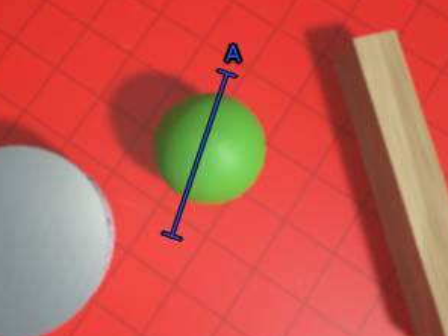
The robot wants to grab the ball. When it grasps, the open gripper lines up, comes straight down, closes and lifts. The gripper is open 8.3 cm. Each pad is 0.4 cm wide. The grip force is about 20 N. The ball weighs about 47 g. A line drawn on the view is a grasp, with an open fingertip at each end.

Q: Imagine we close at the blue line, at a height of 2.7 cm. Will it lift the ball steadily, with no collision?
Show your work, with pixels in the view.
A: Open fingertips: [171, 235] and [227, 73]
Way in: clear.
The fingers overlap it by 2.6 cm from their tips.
Width at the pads: 5.2 cm
Once gripped, the pads press on it about 10° from head-on.
Weight: about 47 g
Center of mass: [207, 148], 0.3 cm horizontally from the middle of where it's gripped
The pads can hold that.
Answer: Yes.
